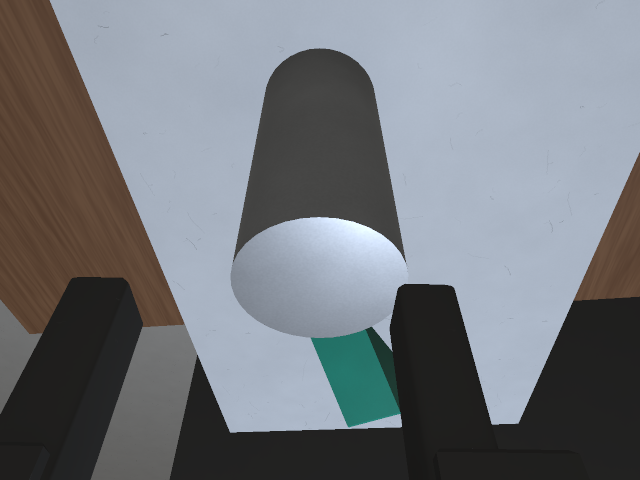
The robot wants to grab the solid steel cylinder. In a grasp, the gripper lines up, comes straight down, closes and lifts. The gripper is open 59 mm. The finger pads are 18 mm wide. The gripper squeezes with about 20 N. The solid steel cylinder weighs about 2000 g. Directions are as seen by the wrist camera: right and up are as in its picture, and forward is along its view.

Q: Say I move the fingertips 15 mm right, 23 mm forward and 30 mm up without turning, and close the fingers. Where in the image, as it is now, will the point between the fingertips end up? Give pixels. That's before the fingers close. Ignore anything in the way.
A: [327, 183]

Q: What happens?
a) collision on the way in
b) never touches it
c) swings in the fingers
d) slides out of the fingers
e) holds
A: d

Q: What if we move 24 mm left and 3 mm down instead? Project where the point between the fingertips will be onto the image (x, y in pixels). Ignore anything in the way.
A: [162, 311]

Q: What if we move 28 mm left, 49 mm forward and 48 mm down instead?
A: [199, 425]

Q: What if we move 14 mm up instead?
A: [266, 241]

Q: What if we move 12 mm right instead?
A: [318, 300]
